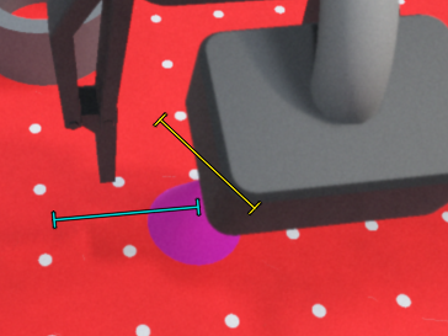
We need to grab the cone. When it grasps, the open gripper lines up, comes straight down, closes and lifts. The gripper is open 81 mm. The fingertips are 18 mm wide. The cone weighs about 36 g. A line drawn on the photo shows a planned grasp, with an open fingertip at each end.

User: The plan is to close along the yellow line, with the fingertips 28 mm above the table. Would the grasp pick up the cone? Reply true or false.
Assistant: false
